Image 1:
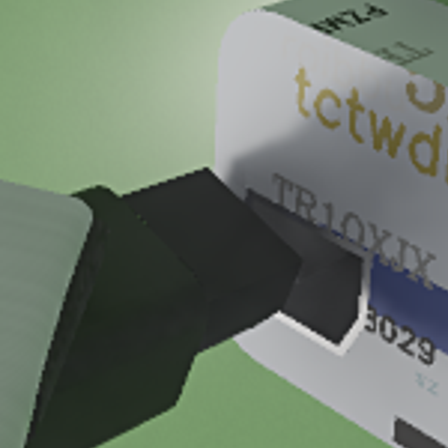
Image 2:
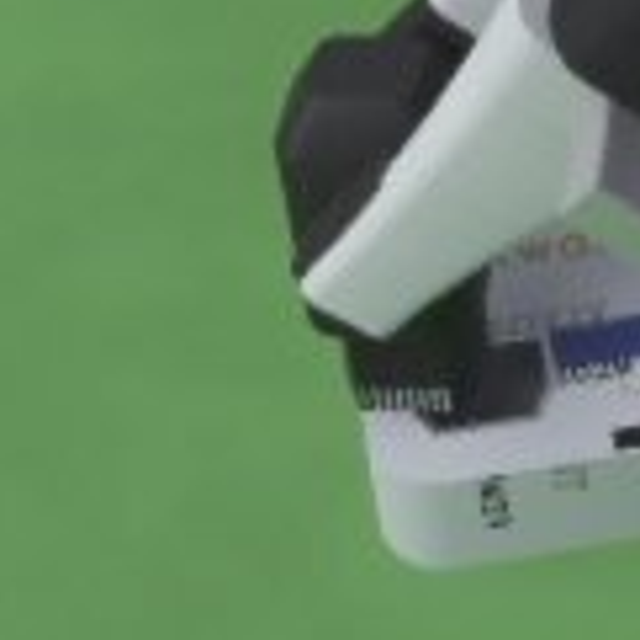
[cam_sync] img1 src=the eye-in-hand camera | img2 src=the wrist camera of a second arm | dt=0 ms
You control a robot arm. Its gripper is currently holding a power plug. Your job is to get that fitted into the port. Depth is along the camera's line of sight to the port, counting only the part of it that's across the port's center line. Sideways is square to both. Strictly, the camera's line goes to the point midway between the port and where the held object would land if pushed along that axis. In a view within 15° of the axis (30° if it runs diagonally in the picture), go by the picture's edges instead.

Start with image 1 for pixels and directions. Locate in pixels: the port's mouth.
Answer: (303, 276)
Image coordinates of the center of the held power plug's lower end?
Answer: (240, 252)
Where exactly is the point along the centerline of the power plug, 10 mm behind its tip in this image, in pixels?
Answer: (166, 283)
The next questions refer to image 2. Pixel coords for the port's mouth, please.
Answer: (480, 384)
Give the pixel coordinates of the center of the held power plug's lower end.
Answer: (416, 378)
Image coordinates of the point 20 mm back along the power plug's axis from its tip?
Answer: (396, 250)
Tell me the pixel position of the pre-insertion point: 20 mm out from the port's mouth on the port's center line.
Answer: (465, 267)
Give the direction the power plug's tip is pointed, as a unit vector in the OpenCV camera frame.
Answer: [0.02, 0.74, 0.68]
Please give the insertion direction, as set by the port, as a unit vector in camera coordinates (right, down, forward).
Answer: [-0.01, 0.69, 0.73]
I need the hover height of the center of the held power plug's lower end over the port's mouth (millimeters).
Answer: 2.2
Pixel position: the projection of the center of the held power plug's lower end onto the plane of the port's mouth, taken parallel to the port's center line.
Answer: (418, 390)
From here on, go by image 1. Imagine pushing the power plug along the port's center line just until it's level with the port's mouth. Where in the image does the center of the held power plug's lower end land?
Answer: (255, 244)
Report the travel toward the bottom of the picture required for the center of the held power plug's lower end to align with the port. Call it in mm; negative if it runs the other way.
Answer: 5.4
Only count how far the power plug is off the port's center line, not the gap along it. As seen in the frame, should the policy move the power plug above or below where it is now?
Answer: Below
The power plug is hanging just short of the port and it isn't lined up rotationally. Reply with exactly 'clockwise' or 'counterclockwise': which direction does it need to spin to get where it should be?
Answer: counterclockwise
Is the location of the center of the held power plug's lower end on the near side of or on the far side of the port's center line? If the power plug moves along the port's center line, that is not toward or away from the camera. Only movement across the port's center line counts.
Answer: far side
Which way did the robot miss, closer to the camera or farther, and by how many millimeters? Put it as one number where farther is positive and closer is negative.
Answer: +4.9 mm
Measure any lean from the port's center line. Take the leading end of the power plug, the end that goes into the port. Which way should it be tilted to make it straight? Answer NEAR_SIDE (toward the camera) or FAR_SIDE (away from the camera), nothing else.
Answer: NEAR_SIDE
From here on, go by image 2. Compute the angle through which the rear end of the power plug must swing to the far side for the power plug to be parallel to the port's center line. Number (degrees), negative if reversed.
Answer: -4
